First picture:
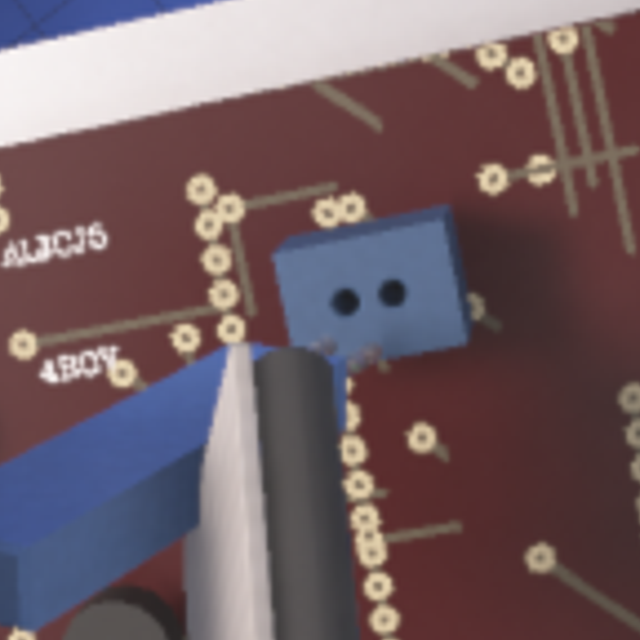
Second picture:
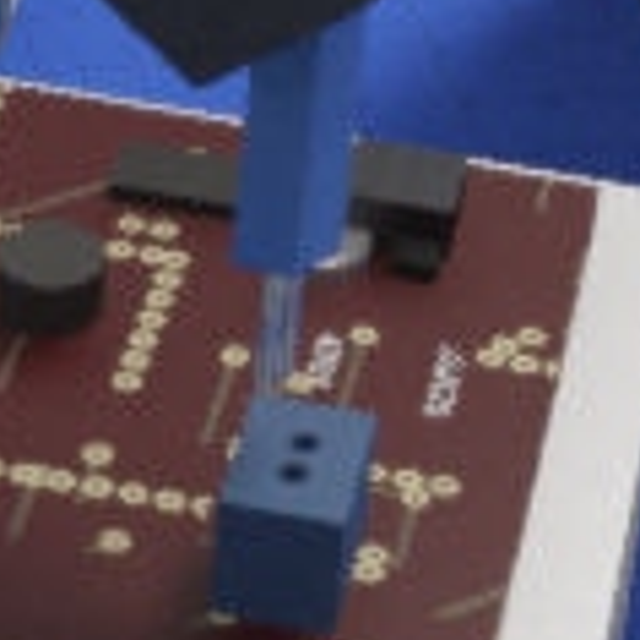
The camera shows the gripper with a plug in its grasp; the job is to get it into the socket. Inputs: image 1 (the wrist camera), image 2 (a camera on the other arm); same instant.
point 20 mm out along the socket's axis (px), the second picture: (328, 130)
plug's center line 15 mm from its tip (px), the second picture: (303, 94)

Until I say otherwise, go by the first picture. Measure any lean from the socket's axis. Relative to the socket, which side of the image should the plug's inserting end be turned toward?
Left
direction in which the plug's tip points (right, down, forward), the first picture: [0.61, -0.20, 0.76]

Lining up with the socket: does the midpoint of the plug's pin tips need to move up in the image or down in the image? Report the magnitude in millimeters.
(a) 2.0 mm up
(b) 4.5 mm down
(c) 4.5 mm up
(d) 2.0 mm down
a

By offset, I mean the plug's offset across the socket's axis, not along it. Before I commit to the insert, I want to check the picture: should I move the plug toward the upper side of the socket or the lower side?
Move it toward the upper side in the picture.

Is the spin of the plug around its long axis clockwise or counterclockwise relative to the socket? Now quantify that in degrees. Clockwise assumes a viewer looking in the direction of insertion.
clockwise, 13°

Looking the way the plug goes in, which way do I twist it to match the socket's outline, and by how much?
Counterclockwise, 13°
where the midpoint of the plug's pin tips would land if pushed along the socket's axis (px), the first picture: (357, 336)
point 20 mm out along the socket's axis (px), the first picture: (328, 369)
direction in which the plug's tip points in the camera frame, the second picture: [-0.11, 0.98, 0.18]
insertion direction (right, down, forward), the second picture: [-0.08, 0.85, 0.53]
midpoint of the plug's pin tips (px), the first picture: (350, 348)

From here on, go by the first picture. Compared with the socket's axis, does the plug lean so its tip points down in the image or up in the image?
up

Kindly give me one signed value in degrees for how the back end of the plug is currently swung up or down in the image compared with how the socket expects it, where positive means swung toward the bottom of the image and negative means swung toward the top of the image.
+7°
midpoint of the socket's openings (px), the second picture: (298, 457)
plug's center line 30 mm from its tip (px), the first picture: (10, 548)
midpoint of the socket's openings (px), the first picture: (370, 298)
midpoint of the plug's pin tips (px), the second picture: (273, 382)
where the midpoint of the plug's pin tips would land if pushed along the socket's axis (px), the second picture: (268, 438)

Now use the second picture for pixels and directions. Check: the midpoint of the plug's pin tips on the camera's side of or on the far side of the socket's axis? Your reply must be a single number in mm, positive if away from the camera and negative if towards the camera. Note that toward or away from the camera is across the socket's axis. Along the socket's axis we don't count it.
1.3

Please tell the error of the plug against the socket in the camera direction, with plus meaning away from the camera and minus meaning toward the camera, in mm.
+1.3 mm
